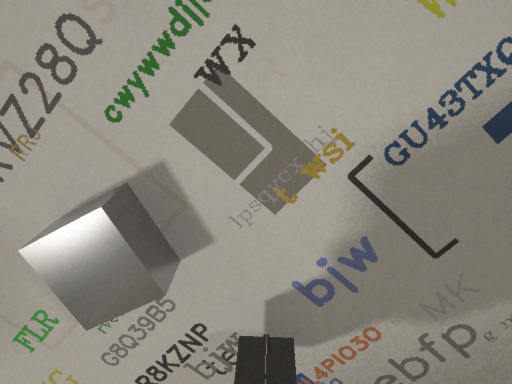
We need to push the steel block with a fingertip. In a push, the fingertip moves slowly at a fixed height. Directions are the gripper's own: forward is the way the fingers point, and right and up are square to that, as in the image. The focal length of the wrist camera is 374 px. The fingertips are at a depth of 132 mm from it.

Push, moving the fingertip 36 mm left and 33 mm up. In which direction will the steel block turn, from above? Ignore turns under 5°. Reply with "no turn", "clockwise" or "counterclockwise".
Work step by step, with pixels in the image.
The push goes from [265, 357] to [156, 272].
In the image, it goes mostly left.
The center of mass is at [106, 256].
The push's line passes above the center of mass.
Pushing left, above the center of mass, turns it counterclockwise.
Answer: counterclockwise
